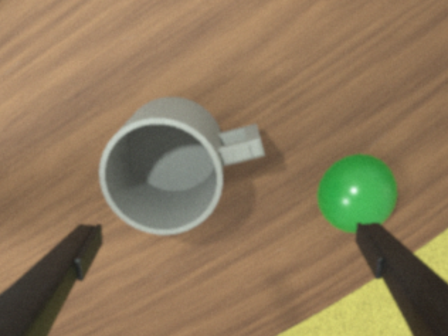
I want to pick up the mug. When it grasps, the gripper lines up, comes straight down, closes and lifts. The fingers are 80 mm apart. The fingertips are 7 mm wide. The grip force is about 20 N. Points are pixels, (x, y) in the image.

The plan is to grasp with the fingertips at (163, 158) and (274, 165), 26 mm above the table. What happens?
It's held firmly, and lifts cleanly.
